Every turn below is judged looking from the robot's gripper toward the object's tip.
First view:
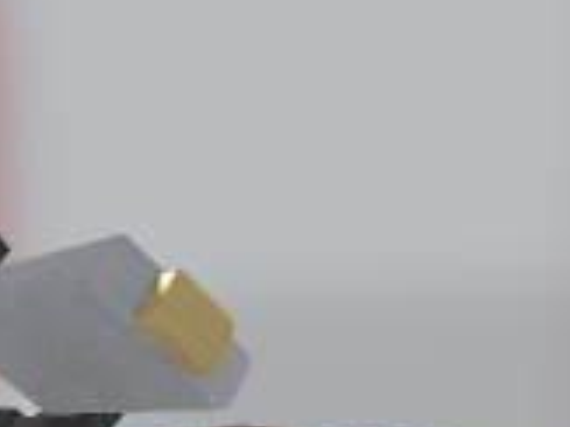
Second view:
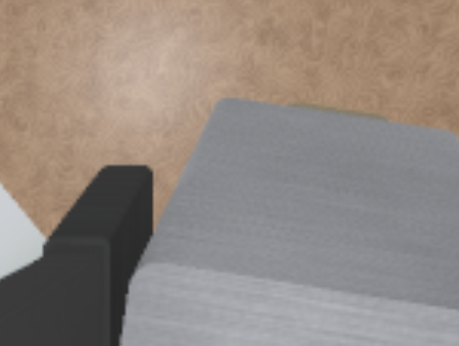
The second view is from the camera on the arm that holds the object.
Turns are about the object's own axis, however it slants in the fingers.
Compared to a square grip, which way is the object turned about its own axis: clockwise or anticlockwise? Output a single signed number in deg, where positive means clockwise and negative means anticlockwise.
+9
